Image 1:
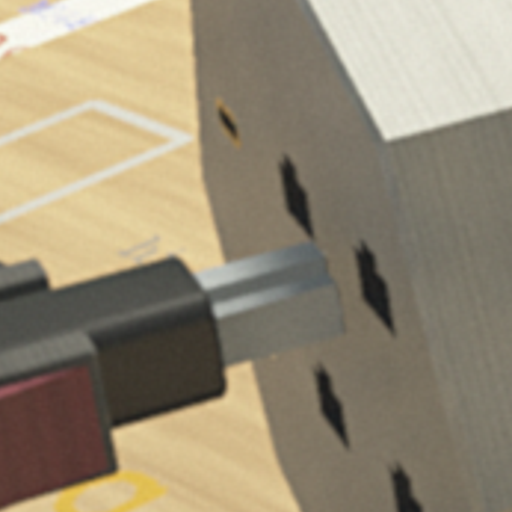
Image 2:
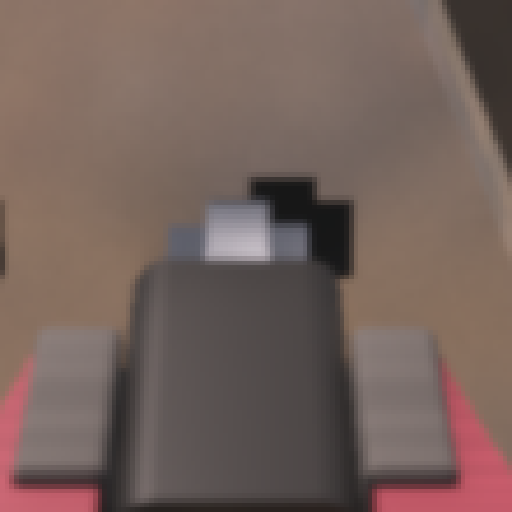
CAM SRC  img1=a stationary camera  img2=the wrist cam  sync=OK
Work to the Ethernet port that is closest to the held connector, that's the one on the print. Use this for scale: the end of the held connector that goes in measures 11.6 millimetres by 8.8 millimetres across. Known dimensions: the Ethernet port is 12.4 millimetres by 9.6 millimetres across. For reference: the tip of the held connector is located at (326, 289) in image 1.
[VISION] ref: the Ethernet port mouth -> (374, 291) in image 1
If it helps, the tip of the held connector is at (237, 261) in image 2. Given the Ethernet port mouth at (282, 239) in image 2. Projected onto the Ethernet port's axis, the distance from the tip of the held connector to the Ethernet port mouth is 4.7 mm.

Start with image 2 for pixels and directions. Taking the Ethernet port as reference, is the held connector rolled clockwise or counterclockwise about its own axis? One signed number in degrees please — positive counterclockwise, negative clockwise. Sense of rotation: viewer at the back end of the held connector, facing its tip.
0.0
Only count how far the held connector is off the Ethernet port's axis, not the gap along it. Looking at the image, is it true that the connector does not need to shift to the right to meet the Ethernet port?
No
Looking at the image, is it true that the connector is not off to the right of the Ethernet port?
Yes
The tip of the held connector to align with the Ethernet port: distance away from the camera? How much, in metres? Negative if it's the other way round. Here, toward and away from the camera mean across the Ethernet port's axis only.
0.0001
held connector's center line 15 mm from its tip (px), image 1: (203, 324)
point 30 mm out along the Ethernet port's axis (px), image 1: (125, 362)
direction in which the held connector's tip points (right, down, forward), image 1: [0.91, -0.25, 0.33]
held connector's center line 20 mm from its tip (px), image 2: (237, 362)
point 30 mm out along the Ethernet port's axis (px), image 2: (289, 393)
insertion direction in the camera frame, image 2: [-0.03, -0.40, 0.92]
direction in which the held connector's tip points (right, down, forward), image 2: [-0.03, -0.40, 0.92]
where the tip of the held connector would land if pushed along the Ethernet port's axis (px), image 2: (237, 239)
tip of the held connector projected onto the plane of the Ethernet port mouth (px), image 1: (363, 279)
